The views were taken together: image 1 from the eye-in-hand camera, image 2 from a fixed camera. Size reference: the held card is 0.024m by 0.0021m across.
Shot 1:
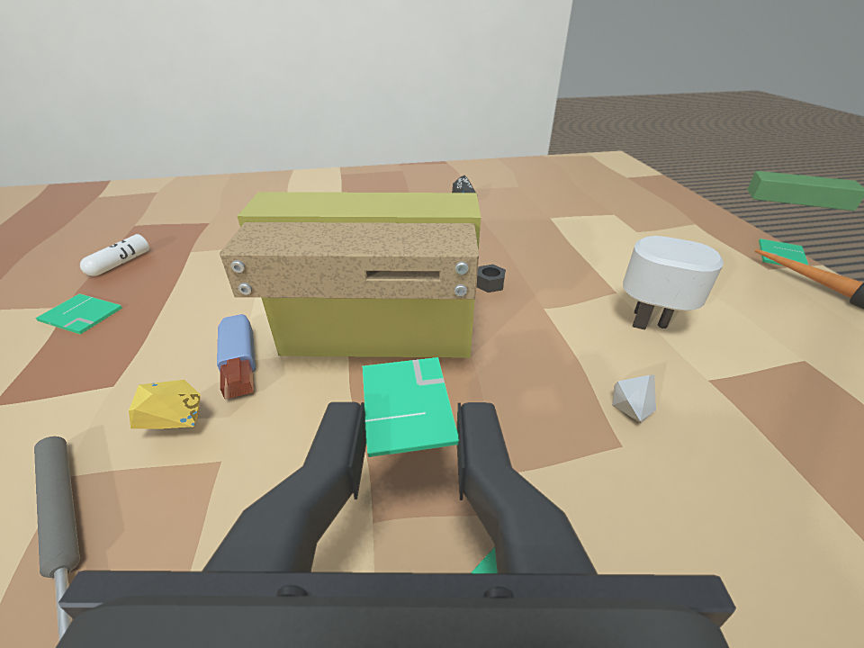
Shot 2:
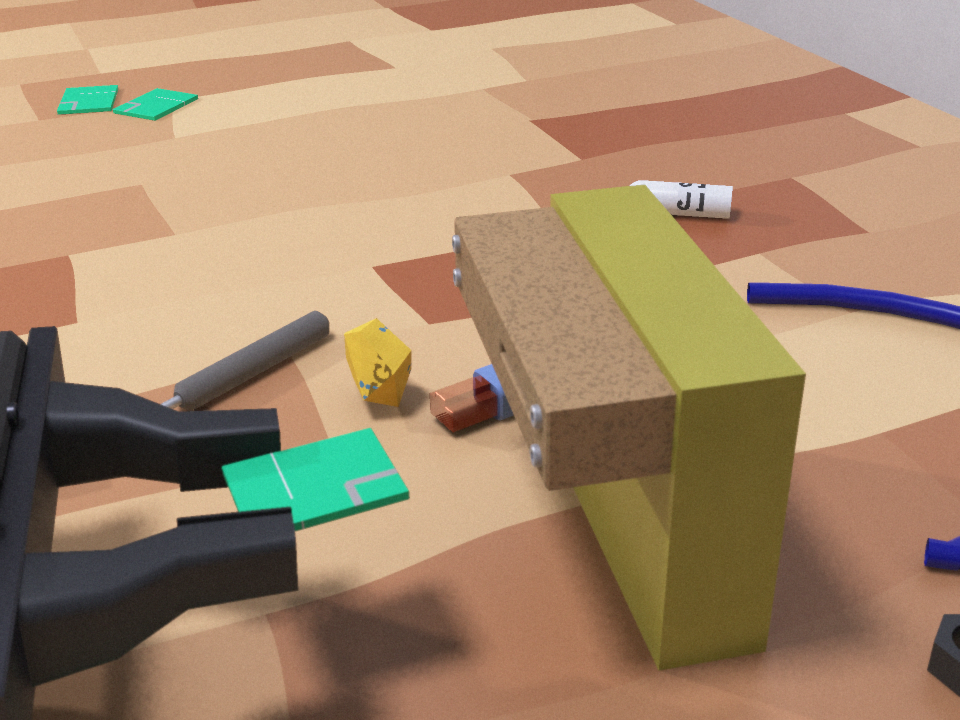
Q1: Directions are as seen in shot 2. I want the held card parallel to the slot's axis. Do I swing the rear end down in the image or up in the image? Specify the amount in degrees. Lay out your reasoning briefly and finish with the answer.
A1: Leading end at (390, 461)
30 mm back along its center line: (245, 501)
If it were straight, that would be at (241, 482)
The difference has a component of 18.1 px down in the image
At about 5.06 px/mm, that's 18.1 / 5.06 = 3.6 mm
Its rear end leans asin(3.6 / 30) = 7° that way, so its leading end points up in the image
=> Up, 7 deg
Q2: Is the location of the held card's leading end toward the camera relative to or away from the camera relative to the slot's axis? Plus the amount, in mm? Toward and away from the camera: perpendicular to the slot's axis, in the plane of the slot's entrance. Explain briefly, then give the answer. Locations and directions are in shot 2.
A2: Shot 2: leading end at (390, 461), slot at (514, 377)
Shot 1: leading end at (400, 363), slot at (403, 275)
Let g be the gap along the axis, d the offset away from shot 2's camera, and s the offset downward in shot 2
s ≈ 13.6 mm
In shot 2 it looks 27.3 mm out along the axis: 0.98 g + 0.2 d - 0.01 s = 27.3
In shot 1 it looks 2.7 mm across the axis (right is positive): -0.73 d + 0.68 s = 2.7
Solving: g = 26.2 mm, d = 9.0 mm
=> Away, 9.0 mm
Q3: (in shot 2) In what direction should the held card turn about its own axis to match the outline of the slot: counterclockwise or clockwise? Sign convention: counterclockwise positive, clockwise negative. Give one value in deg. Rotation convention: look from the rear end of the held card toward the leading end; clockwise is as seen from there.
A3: 0
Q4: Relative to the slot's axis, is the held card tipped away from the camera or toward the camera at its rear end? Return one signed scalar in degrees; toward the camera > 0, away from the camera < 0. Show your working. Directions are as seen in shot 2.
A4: If it were straight, the held card would be seen about 85° from end-on
It's seen about 77° from end-on
Its rear end leans 85 - 77 = 8° toward the camera, so its leading end points away from the camera
=> 8
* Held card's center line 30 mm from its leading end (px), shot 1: (413, 442)
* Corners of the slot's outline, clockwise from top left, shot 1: (366, 271), (439, 272), (439, 280), (366, 279)
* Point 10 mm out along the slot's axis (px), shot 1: (400, 292)
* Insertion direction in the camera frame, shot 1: [0.01, -0.62, 0.79]
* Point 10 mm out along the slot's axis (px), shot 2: (465, 383)
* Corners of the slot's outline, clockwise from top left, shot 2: (499, 339), (529, 403), (529, 417), (500, 352)
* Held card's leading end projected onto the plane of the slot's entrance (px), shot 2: (514, 444)
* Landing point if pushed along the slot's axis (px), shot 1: (405, 314)
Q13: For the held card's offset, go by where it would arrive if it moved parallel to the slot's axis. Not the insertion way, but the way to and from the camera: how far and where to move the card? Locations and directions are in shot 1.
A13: 16.1 mm closer to the camera
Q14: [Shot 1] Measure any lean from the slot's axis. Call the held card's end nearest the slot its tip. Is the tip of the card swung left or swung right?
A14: It's swung left.
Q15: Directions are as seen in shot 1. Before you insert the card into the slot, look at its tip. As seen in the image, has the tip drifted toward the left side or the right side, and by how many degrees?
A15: The left side, 10 degrees
